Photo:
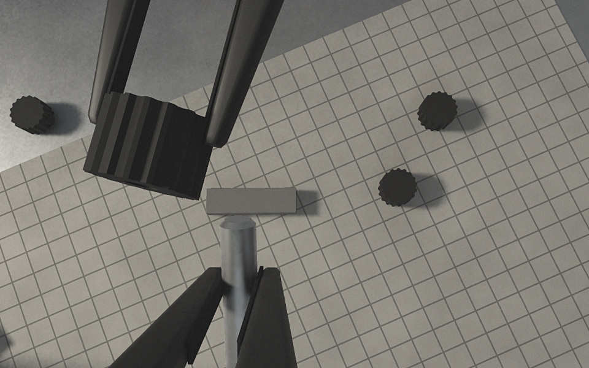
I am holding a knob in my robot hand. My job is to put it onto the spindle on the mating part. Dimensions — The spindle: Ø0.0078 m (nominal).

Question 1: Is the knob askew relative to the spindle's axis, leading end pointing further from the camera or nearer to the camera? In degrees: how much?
nearer, 18 deg
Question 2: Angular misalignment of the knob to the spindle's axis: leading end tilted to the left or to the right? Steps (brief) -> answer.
Leading end at (142, 185)
10 mm back along its center line: (154, 142)
If it were straight, that would be at (138, 140)
The difference has a component of 14.6 px to the right
At about 4.72 px/mm, that's 14.6 / 4.72 = 3.1 mm
Its back end leans asin(3.1 / 10) = 18° that way, so its leading end points to the left
Final answer: left
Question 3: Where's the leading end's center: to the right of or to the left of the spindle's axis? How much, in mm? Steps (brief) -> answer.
Leading end at (142, 185), spindle at (237, 219)
Gap along the axis ≈ 6.3 mm
Pushed straight on, it lands at (144, 213)
Its miss has a component of 92.7 px to the left
Scale that way ≈ 4.68 px/mm
Offset = 92.7 / 4.68 = 19.8 mm
Final answer: left, 19.8 mm
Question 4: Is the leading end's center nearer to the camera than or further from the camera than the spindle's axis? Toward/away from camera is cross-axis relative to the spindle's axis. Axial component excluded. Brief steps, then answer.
Leading end at (142, 185), spindle at (237, 219)
Gap along the axis ≈ 6.3 mm
Pushed straight on, it lands at (144, 213)
Its miss has a component of 11.8 px further from the camera
Scale that way ≈ 1.27 px/mm
Offset = 11.8 / 1.27 = 9.3 mm
Final answer: further
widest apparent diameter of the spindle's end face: 26 px
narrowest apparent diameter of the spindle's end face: 7 px
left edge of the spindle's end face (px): (224, 219)
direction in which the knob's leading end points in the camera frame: [-0.23, 0.96, -0.13]
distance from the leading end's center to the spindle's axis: 21.9 mm
